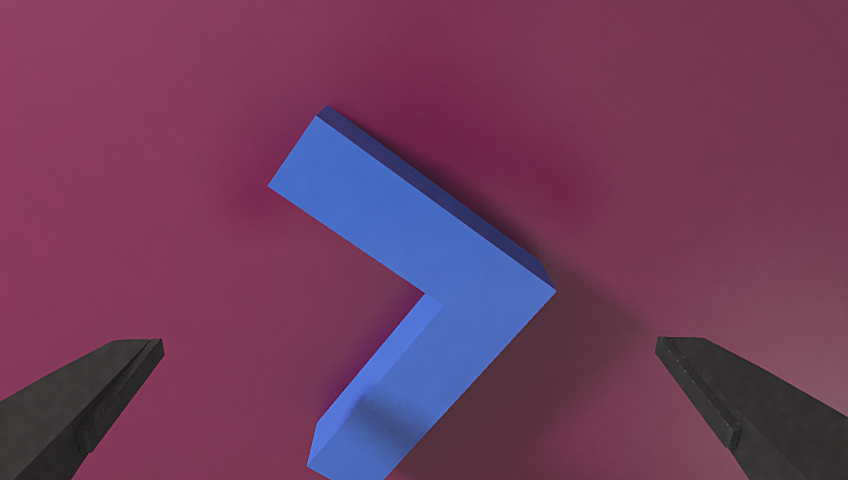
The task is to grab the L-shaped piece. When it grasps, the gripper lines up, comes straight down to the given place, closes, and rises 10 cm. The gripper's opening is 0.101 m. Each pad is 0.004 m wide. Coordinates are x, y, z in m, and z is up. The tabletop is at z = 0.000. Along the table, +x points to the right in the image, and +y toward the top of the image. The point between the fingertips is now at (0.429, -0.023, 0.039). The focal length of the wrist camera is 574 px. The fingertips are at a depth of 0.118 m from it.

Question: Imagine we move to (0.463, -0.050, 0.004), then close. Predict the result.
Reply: It's held firmly, and lifts cleanly.

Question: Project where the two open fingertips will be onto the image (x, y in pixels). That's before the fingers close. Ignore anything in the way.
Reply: (351, 361) and (709, 359)

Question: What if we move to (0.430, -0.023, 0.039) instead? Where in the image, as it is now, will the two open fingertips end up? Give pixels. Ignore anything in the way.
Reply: (167, 346) and (658, 343)

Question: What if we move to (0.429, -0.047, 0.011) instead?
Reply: (221, 367) and (601, 365)

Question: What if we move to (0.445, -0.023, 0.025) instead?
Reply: (257, 312) and (696, 310)

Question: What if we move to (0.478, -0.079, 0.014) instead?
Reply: (406, 468) and (761, 465)
